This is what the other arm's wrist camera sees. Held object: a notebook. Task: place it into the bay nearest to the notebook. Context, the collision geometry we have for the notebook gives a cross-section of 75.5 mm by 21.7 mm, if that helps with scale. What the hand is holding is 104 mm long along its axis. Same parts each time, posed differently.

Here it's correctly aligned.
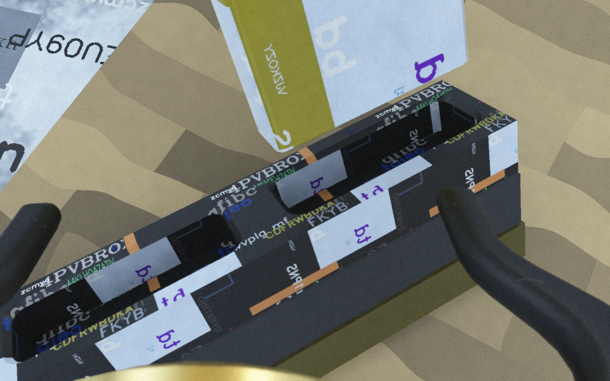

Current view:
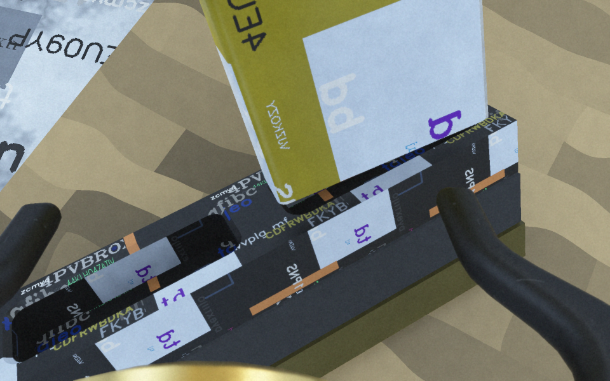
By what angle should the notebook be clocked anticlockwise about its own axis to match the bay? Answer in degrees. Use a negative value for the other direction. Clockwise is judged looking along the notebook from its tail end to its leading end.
6
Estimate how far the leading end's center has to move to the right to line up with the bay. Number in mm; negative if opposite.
-0.1
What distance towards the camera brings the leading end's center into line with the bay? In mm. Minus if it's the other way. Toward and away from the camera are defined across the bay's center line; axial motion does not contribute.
-17.2
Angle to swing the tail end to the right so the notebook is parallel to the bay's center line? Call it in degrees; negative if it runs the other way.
0
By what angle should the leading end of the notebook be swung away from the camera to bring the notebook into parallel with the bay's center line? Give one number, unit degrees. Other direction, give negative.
1

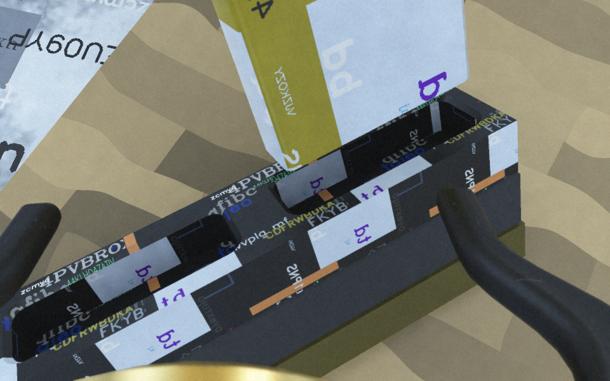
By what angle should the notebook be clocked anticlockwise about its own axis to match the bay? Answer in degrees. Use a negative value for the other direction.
-1
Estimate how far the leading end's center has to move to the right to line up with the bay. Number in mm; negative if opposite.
-0.3
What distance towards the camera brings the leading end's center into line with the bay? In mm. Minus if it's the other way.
-0.4
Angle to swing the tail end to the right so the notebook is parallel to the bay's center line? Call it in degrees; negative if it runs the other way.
0
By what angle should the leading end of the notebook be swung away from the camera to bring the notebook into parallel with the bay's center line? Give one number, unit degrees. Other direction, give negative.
0
